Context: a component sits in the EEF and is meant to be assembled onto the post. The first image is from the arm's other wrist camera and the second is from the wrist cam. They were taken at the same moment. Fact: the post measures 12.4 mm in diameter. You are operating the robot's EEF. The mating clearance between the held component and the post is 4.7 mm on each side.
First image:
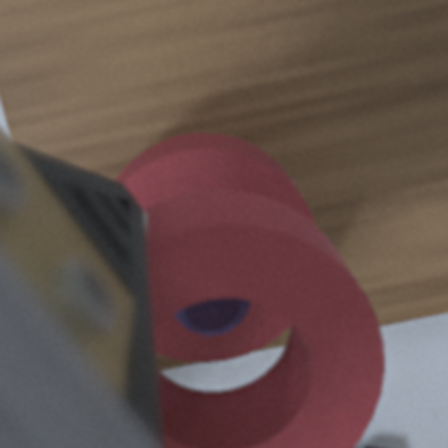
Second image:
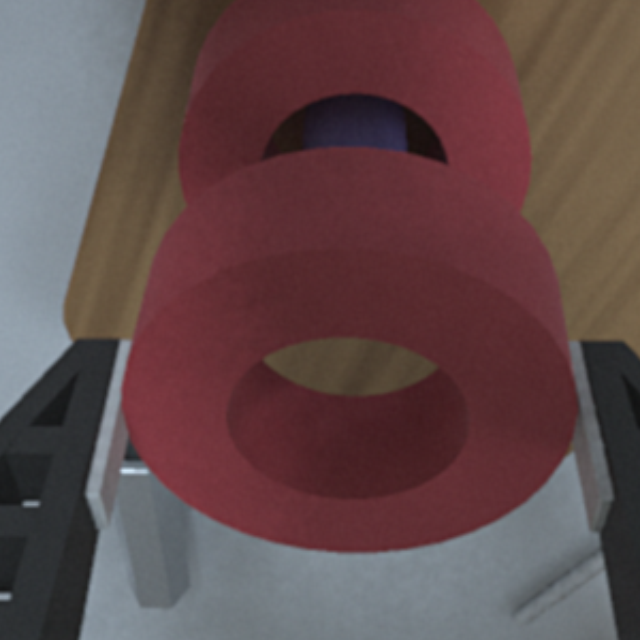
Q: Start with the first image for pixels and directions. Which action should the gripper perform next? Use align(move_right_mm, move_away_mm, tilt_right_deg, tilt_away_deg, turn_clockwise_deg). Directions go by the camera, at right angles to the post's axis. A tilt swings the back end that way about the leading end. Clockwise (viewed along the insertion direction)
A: align(-0.2, -0.1, -1, -1, 0)
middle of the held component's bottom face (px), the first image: [215, 324]
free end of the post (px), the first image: [211, 304]
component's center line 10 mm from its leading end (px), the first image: [221, 361]
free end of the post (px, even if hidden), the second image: [354, 278]
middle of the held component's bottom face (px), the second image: [352, 320]
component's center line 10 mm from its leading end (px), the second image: [349, 394]
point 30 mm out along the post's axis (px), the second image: [354, 513]
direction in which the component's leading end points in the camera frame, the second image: [0.04, -0.73, 0.68]
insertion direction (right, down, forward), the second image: [0.01, -0.72, 0.69]
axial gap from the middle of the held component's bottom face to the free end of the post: 6.2 mm
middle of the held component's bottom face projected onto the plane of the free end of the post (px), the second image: [352, 279]
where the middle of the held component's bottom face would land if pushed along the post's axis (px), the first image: [213, 304]
